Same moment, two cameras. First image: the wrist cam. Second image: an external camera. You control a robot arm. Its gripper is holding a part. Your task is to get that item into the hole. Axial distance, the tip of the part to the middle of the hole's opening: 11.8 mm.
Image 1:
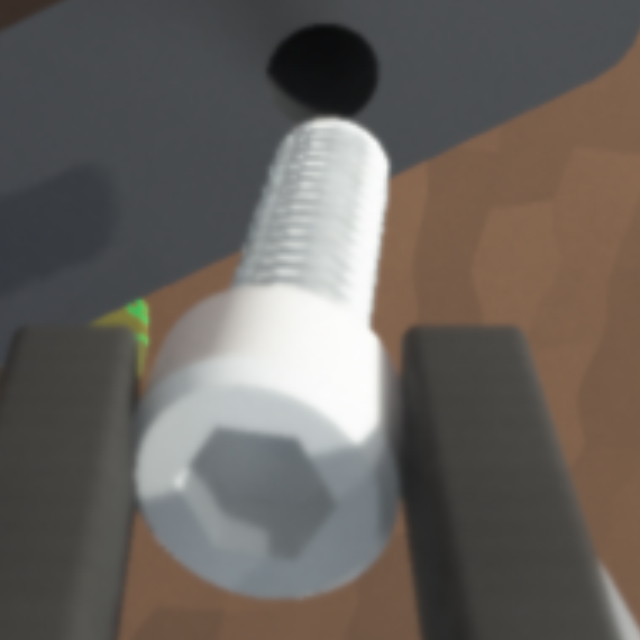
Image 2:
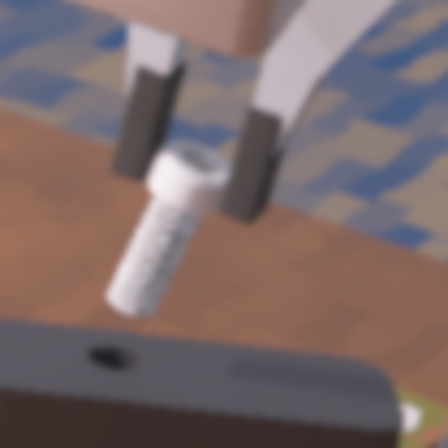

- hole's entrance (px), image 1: [322, 75]
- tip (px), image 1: [331, 169]
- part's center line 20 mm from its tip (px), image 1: [297, 315]
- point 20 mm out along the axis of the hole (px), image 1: [357, 197]
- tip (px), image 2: [131, 302]
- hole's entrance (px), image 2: [114, 358]
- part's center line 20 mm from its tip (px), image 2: [169, 224]
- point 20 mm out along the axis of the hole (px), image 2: [129, 269]
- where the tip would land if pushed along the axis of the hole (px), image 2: [122, 354]
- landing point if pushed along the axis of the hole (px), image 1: [313, 101]
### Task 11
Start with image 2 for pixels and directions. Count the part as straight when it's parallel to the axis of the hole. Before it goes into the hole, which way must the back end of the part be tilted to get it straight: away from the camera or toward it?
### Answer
The back end must be tilted 8° away from the camera.
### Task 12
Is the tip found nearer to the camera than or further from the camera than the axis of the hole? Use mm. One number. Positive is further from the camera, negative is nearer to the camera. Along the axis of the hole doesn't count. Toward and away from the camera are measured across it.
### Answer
2
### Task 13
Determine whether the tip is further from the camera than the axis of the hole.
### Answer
yes
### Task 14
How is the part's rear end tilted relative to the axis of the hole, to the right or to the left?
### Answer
right
